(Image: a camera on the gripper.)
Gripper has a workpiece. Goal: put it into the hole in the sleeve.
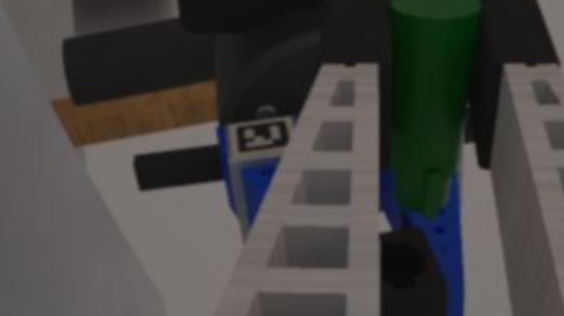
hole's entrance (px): (395, 261)
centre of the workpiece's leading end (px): (420, 196)
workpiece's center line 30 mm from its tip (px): (433, 37)
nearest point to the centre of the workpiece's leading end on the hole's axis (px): (394, 215)
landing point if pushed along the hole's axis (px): (420, 241)
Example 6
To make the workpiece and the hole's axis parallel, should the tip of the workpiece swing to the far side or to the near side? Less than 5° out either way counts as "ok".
ok
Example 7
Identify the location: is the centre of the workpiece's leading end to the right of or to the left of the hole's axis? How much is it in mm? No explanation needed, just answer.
right, 4.4 mm
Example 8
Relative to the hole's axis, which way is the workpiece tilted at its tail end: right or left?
right
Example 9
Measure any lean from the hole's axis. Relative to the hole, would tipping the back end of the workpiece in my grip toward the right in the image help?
No
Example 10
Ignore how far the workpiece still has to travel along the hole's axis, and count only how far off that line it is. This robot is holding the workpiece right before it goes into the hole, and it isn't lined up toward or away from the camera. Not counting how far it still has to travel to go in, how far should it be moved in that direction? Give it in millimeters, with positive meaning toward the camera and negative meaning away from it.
+5.1 mm
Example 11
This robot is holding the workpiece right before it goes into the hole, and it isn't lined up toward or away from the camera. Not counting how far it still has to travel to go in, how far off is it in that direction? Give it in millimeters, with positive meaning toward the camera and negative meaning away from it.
-5.1 mm
